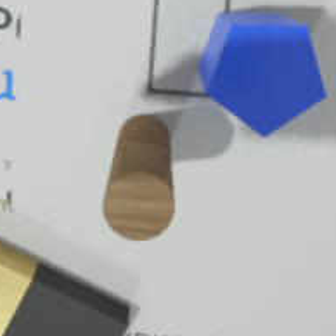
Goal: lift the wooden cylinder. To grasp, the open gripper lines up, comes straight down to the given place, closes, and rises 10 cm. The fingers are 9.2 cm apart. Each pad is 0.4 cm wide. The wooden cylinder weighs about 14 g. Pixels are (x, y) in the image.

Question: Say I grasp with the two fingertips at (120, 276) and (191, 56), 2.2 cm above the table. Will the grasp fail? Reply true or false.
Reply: false
